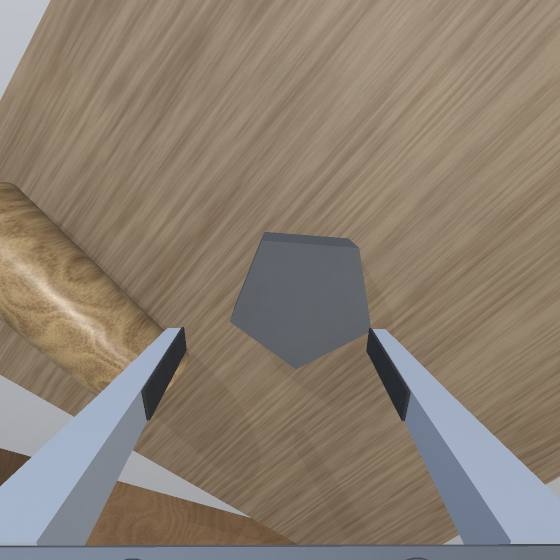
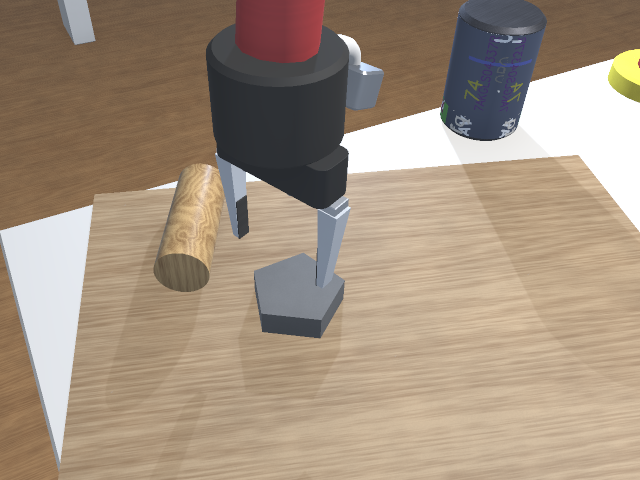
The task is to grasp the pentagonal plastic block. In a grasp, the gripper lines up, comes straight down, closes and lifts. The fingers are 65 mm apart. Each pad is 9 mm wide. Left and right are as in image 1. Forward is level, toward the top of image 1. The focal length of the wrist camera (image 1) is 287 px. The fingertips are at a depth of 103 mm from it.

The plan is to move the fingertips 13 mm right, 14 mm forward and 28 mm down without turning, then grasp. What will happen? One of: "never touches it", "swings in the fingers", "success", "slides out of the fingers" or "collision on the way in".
success

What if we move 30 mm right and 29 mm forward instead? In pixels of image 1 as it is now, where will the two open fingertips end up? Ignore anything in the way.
[268, 260] and [468, 261]

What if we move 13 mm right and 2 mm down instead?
[223, 336] and [402, 336]

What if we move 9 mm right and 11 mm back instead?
[214, 365] and [389, 365]

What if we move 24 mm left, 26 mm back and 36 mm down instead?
[164, 344] and [293, 345]

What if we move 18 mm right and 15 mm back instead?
[238, 373] and [411, 373]

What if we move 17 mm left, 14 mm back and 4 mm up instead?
[140, 377] and [320, 378]

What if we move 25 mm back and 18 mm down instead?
[204, 366] and [349, 366]

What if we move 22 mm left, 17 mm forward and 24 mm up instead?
[67, 331] and [317, 332]
